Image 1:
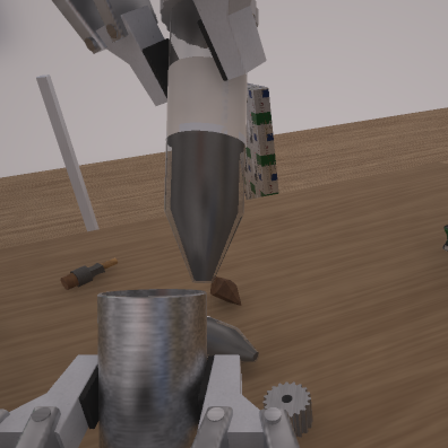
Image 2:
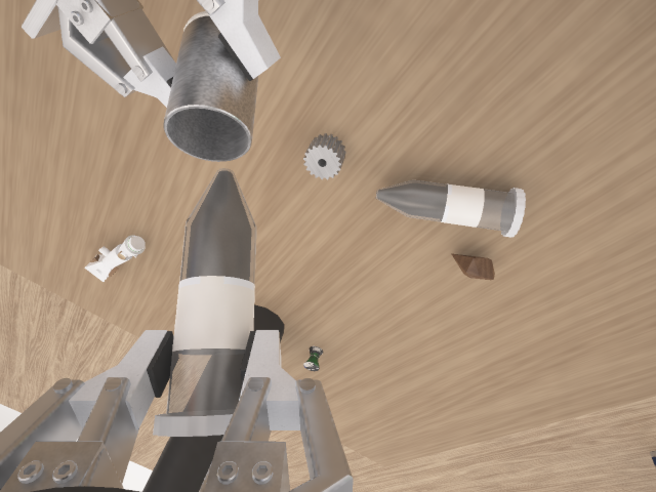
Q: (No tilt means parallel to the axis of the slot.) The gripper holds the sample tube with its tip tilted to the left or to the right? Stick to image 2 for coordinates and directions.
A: The tip is tilted to the left.

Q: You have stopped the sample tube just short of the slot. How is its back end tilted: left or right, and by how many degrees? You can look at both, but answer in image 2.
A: Right, 3.0°

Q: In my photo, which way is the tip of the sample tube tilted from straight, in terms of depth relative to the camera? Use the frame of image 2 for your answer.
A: Toward the camera

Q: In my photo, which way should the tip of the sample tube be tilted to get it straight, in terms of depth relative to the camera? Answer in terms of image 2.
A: Away from the camera

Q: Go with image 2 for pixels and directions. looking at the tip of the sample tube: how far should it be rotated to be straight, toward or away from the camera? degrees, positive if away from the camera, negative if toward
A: +3.2°

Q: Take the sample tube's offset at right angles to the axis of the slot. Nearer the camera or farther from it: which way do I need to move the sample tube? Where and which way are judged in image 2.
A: Nearer the camera.

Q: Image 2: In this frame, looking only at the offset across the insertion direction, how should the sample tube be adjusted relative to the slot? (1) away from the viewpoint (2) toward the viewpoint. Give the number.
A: 2

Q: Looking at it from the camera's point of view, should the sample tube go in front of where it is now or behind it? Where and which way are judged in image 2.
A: front

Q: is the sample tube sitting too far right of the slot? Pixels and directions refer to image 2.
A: yes

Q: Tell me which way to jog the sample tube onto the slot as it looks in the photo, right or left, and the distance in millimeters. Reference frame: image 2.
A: Left, 8 millimeters
